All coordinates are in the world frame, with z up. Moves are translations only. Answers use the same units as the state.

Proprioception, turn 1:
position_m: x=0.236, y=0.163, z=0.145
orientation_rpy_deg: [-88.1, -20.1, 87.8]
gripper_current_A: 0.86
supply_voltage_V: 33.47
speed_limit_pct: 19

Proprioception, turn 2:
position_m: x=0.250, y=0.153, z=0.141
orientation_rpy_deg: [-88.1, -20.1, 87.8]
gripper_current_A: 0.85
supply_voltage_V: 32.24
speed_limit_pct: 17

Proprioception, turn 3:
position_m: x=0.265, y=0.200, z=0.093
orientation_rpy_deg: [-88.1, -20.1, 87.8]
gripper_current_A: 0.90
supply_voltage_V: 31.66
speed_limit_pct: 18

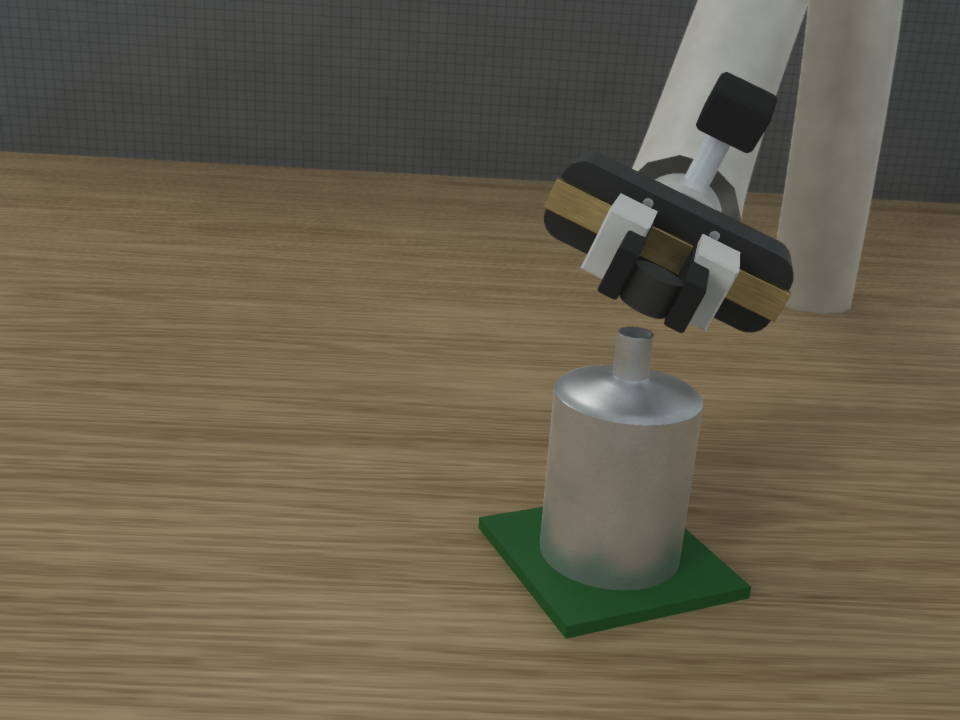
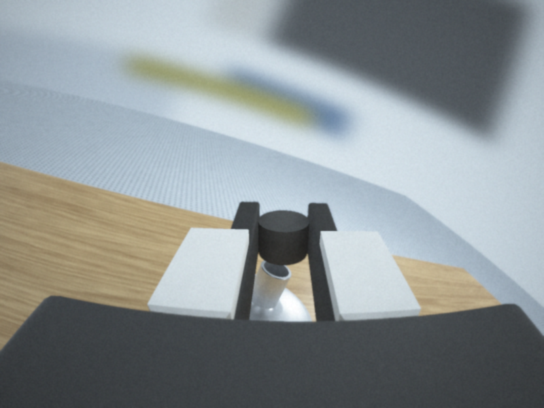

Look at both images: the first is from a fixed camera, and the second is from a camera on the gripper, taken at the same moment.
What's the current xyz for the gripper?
x=0.265, y=0.200, z=0.093
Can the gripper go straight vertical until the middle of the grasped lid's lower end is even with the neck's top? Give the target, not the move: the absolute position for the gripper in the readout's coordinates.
x=0.265, y=0.200, z=0.082
